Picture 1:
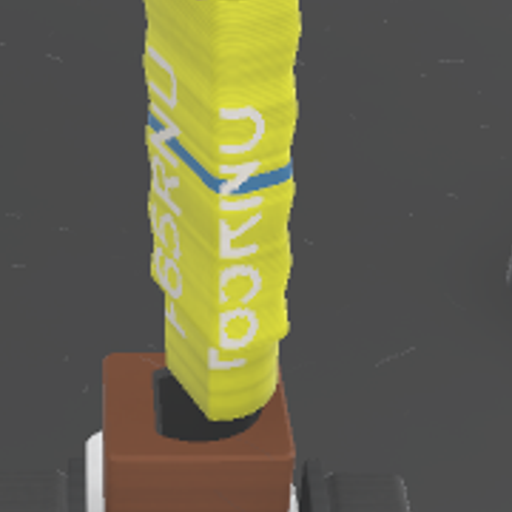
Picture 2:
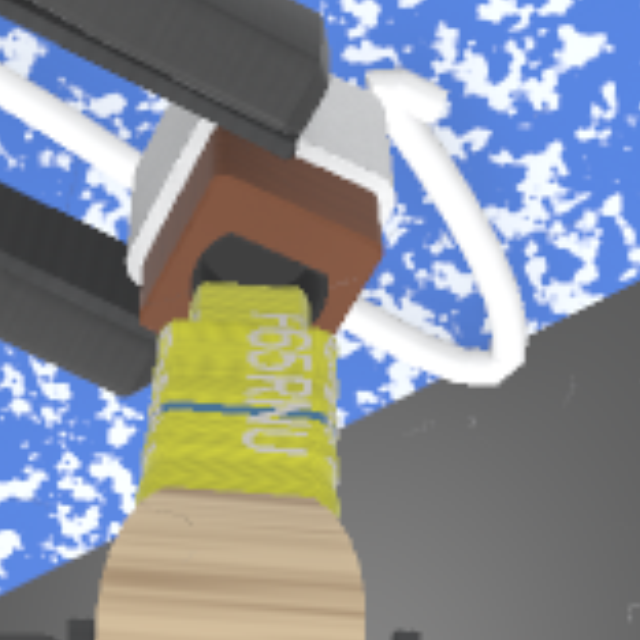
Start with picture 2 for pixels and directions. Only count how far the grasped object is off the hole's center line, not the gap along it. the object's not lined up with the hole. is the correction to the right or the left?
to the right
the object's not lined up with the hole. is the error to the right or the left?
to the left
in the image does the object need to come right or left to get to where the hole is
right
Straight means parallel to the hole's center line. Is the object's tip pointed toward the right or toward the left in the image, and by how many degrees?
Toward the right, 1.6°
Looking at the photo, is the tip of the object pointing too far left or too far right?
It's pointing too far right.
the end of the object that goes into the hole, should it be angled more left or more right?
left
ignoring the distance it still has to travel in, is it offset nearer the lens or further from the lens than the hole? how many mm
further from the lens, 1.6 mm
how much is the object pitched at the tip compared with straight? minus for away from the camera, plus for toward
-4.3°
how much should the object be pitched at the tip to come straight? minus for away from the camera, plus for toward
+4.3°
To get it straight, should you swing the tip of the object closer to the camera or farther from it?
closer
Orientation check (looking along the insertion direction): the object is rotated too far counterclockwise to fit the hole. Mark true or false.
True
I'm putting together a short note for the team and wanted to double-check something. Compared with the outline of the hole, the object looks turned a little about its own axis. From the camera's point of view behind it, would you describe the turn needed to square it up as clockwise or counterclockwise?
Clockwise
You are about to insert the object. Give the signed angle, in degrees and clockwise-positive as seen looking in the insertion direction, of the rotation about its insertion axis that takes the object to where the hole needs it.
+23.0°
